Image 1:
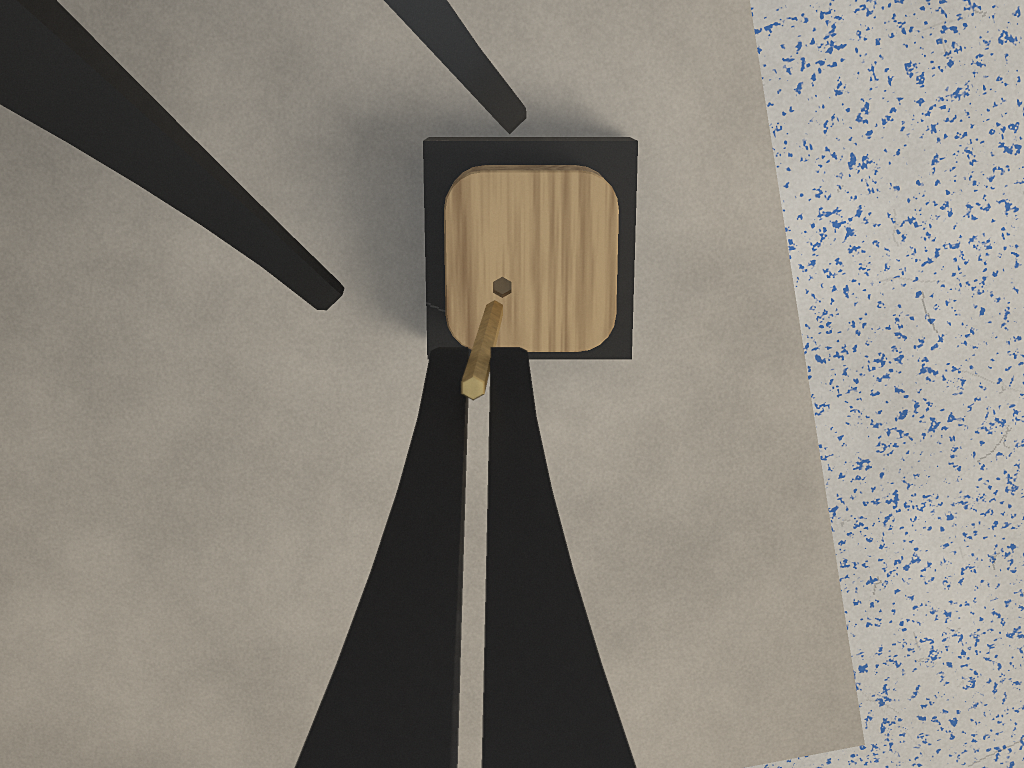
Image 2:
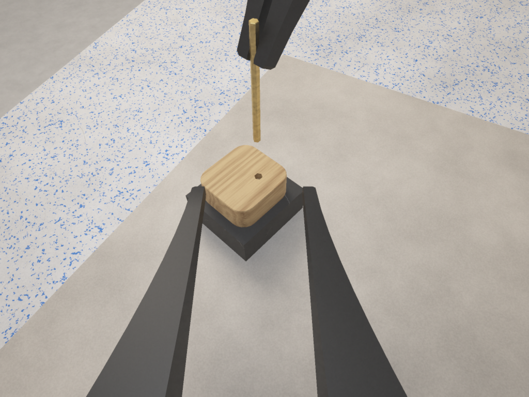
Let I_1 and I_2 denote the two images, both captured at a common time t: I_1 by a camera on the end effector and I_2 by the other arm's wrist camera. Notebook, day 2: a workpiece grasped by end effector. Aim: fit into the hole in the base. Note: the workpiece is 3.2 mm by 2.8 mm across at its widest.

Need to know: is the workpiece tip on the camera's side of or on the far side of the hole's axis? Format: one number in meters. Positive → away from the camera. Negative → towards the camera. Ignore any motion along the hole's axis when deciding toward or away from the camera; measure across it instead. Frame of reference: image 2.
-0.0014
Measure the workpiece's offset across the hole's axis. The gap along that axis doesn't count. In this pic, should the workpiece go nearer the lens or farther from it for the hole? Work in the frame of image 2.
Farther
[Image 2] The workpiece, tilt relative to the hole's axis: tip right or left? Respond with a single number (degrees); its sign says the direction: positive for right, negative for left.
-1
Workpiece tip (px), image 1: (494, 309)
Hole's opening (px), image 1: (502, 287)
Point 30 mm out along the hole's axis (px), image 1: (500, 320)
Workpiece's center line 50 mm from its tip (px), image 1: (474, 384)
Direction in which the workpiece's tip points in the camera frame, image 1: [0.04, -0.25, 0.97]
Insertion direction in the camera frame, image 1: [0.00, -0.26, 0.97]
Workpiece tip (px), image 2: (256, 140)
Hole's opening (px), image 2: (258, 176)
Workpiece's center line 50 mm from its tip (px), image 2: (254, 26)
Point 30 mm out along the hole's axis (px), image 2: (256, 130)
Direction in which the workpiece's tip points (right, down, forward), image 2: [0.00, 0.56, 0.83]
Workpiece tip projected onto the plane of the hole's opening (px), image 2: (258, 178)
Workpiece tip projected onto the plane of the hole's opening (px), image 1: (496, 282)
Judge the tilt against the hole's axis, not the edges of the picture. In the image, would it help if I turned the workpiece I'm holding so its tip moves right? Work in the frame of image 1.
No
